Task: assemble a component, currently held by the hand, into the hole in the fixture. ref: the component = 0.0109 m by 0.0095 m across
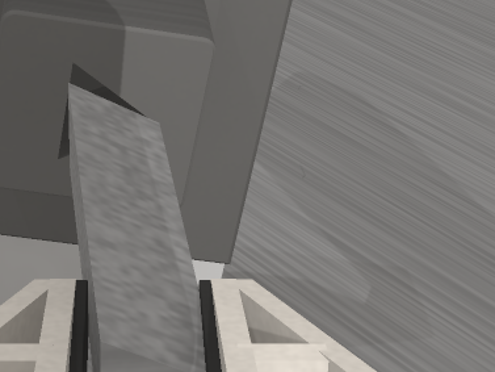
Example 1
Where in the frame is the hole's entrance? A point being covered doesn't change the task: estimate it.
[96, 116]
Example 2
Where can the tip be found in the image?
[99, 126]
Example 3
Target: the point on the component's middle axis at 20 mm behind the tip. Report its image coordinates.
[118, 246]
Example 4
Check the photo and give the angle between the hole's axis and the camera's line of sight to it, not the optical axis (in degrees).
25
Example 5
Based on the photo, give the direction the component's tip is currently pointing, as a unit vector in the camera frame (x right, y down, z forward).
[-0.11, -0.55, 0.83]
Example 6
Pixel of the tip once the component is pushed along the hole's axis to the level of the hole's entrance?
[99, 93]
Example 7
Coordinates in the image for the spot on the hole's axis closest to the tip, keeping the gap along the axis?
[95, 149]
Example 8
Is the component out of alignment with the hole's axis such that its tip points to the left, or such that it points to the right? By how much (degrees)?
5° left
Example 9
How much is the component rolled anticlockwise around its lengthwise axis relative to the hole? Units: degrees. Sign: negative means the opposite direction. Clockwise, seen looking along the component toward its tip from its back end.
9
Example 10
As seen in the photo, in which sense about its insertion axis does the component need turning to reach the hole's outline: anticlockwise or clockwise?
clockwise
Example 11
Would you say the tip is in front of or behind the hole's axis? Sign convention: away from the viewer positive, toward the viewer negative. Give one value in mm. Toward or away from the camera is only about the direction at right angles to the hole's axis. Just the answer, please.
-2.7
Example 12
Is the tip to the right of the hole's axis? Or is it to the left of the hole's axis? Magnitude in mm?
0.3 mm right
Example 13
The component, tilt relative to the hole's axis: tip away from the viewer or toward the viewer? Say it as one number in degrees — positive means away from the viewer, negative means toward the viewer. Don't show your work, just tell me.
-8
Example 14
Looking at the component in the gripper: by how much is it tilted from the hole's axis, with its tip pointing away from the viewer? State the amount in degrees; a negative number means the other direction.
-8
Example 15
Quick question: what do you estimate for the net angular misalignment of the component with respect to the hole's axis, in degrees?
9
